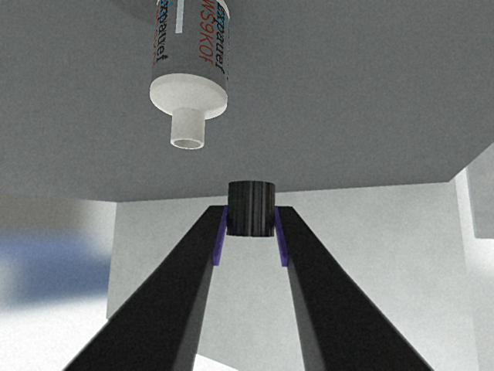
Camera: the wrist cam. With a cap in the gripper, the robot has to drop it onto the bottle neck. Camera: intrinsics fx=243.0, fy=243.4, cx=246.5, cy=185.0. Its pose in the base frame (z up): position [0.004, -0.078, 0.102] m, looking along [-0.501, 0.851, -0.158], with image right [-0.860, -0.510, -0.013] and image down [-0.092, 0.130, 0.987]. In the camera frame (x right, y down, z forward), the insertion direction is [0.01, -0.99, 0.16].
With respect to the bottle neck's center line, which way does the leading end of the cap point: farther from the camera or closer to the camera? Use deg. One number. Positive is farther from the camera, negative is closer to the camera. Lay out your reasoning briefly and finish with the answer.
If it were straight, the cap would be seen about 81° from end-on
It's seen about 81° from end-on
Its back end leans 81 - 81 = 0°
=> 0

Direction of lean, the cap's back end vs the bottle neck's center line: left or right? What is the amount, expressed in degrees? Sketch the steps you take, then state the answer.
Leading end at (251, 184)
20 mm back along its center line: (250, 230)
If it were straight, that would be at (251, 230)
The difference has a component of 0.9 px left
At about 2.3 px/mm, that's 0.9 / 2.3 = 0.4 mm
Its back end leans asin(0.4 / 20) = 1° that way, so its leading end points right
=> Left, 1°

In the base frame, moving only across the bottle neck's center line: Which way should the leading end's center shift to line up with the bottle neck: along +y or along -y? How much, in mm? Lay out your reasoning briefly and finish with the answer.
Move right ≈ -29.2 mm, along [-0.92, -0.40, 0.00]
Move farther from the camera ≈ 2.7 mm, along [-0.40, 0.92, 0.00]
y: -29.2 × -0.4 + 2.7 × 0.92 = 14.2 mm
=> +y, 14.2 mm

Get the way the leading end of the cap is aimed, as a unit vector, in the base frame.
[-0.01, -0.02, -1.00]

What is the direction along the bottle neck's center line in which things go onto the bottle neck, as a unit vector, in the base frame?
[0.00, 0.00, -1.00]

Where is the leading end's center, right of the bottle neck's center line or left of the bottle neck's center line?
Right

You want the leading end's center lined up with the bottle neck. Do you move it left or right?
Left

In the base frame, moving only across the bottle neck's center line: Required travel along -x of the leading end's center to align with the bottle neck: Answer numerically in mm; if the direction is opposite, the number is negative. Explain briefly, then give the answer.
Move right ≈ -29.2 mm, along [-0.92, -0.40, 0.00]
Move farther from the camera ≈ 2.7 mm, along [-0.40, 0.92, 0.00]
x: -29.2 × -0.92 + 2.7 × -0.4 = 25.8 mm
=> -25.8
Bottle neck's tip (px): (187, 144)
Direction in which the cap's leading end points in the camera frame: [0.03, -0.99, 0.15]
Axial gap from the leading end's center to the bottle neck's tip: 17.9 mm
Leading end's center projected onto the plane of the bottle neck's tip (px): (252, 145)
